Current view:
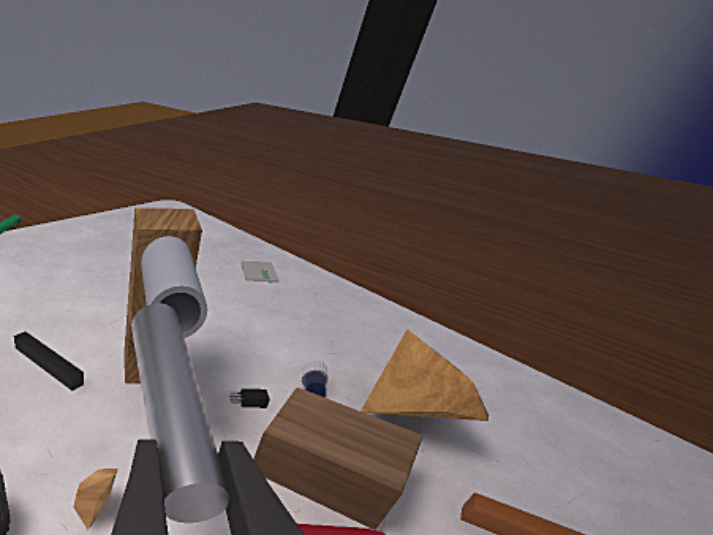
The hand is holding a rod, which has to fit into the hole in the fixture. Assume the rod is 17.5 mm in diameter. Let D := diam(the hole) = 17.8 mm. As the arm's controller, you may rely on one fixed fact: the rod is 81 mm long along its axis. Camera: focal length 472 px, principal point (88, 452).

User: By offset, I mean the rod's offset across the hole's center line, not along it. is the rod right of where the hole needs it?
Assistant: no
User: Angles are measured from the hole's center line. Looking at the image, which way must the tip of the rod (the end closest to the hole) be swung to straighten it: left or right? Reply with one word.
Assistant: right
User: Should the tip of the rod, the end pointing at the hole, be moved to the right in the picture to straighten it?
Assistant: Yes
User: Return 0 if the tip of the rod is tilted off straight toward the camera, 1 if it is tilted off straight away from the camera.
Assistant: 0
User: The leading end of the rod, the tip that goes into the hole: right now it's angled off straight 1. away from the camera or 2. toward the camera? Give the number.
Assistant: 2
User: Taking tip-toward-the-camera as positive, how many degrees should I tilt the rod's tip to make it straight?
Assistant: -4 degrees
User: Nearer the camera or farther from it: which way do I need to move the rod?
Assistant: Farther from it.
